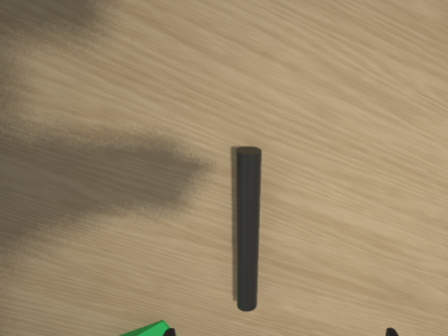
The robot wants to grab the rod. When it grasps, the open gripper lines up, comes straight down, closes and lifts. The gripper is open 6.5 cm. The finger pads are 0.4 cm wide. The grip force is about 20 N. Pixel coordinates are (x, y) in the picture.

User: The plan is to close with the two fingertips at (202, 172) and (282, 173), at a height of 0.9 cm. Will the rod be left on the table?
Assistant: No
